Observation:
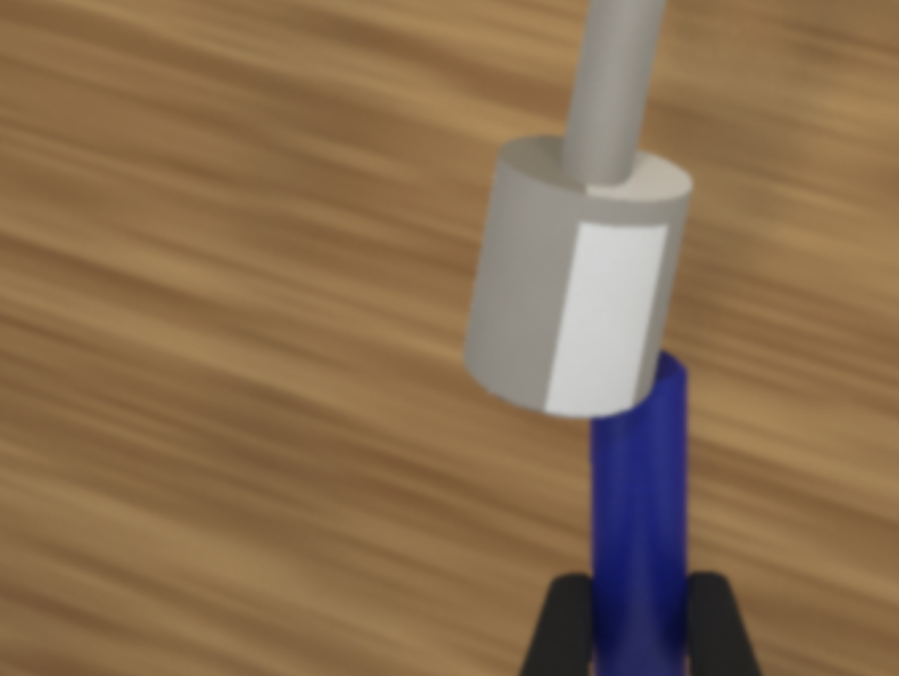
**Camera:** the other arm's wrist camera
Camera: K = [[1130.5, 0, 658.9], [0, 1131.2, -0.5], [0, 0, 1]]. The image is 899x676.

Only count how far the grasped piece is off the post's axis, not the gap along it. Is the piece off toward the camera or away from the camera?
toward the camera

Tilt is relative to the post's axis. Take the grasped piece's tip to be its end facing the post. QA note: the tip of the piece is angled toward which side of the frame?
Left

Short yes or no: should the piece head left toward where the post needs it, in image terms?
No

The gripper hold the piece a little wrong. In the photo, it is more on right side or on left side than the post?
Left side

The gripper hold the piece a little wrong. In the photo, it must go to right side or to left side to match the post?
Right side
